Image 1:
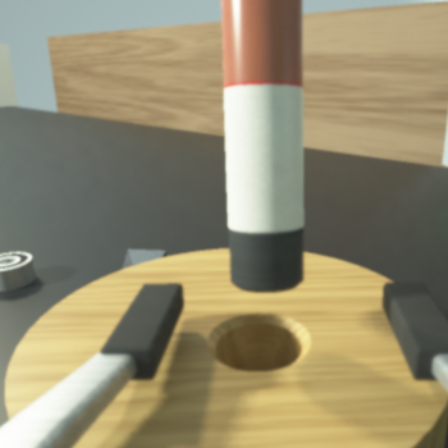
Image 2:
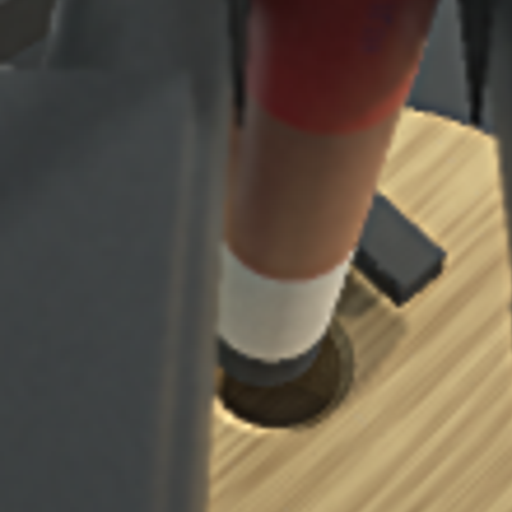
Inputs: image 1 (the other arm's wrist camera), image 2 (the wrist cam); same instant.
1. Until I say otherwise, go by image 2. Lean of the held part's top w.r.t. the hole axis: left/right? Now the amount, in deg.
Right, 6 deg

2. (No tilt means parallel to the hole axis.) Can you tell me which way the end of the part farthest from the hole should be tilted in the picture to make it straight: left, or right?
Left

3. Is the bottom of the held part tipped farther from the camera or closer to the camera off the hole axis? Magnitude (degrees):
Farther, 7 deg

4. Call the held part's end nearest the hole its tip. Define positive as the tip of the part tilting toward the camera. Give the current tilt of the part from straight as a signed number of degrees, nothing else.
-7

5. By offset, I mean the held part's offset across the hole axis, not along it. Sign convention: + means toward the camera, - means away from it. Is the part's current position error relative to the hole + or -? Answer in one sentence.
The error is +.

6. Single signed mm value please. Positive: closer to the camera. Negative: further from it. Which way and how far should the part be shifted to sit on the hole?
-2
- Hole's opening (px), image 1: (258, 339)
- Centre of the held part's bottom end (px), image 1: (267, 282)
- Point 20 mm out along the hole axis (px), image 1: (257, 261)
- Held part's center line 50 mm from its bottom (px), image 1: (263, 51)
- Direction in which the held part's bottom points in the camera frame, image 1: [0.02, 0.99, 0.16]
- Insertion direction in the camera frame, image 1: [0.00, 0.95, 0.31]
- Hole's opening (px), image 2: (274, 363)
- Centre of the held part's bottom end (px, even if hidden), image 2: (262, 333)
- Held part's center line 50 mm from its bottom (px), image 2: (296, 188)
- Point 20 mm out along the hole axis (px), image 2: (270, 306)
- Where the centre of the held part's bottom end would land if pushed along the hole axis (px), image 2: (266, 372)
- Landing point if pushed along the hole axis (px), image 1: (267, 338)

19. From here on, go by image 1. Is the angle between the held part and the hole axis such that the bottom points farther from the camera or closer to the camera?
Closer
